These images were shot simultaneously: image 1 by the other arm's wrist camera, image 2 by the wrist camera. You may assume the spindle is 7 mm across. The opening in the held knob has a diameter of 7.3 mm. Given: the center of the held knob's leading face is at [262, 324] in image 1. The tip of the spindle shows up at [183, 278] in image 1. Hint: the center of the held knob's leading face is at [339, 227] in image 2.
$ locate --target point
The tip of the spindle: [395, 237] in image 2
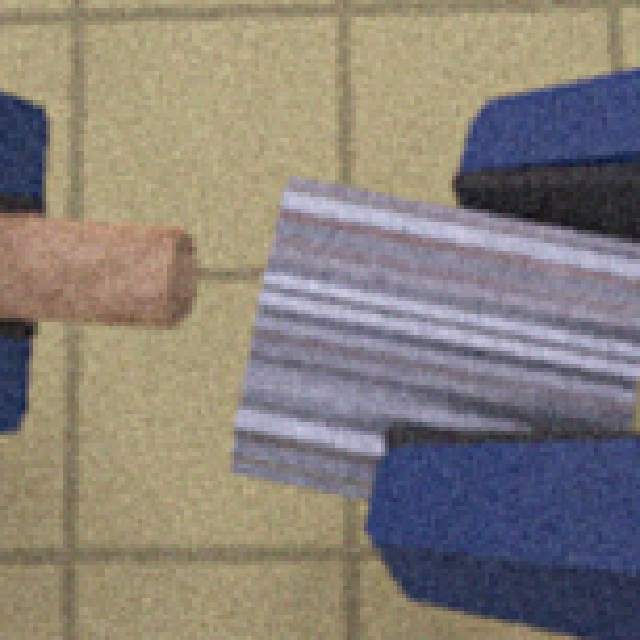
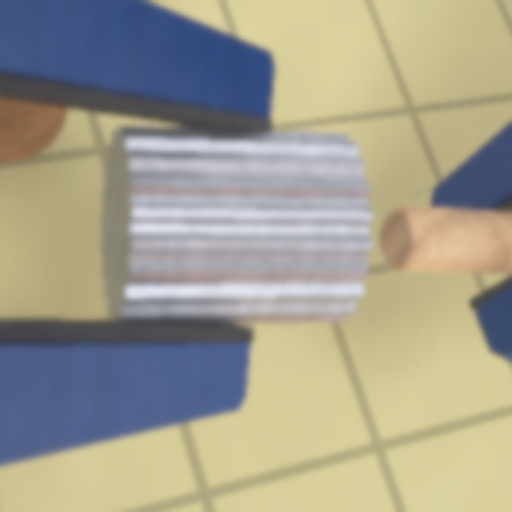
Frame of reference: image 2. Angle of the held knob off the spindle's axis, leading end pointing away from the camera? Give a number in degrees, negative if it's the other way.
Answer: -15
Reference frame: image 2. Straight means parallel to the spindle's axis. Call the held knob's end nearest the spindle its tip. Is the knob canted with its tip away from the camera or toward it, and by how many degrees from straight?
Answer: Tip toward the camera, 15°
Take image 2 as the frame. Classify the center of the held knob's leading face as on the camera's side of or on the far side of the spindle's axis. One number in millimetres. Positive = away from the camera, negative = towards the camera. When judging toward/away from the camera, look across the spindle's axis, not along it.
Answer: 3.3
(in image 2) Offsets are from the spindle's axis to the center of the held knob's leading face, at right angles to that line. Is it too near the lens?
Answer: No
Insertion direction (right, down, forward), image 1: [-0.96, -0.06, 0.28]
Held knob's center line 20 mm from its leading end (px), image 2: [150, 225]
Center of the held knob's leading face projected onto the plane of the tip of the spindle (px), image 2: [378, 229]
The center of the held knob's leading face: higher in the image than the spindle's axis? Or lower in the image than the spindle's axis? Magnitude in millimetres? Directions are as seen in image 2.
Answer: Higher, 0.8 mm
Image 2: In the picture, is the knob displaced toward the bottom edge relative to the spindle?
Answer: No
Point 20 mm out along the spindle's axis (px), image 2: [230, 229]
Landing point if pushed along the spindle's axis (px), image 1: [191, 318]
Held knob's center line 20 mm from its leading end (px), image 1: [560, 383]
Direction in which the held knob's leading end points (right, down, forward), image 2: [0.93, 0.02, 0.38]
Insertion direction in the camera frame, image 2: [0.79, 0.07, 0.60]
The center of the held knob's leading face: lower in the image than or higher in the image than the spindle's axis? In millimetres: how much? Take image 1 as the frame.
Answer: Lower, 2.6 mm
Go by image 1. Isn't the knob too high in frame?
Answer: No
